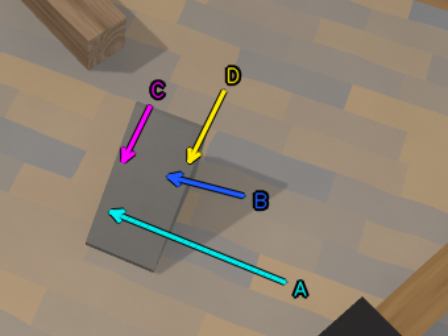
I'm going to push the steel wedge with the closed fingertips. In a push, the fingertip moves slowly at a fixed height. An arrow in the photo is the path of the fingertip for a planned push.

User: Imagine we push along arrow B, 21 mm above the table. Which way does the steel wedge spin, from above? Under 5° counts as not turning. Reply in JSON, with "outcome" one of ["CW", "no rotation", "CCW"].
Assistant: {"outcome": "no rotation"}
